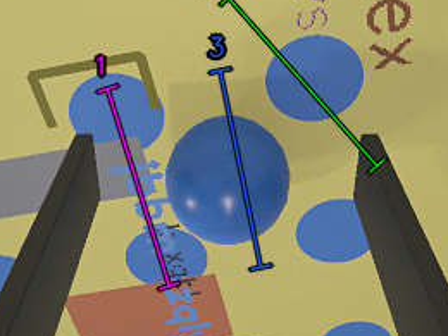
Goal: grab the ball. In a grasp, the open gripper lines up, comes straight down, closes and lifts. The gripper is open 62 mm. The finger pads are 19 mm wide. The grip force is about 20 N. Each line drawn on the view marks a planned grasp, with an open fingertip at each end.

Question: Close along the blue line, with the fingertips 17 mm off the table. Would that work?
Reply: Yes.
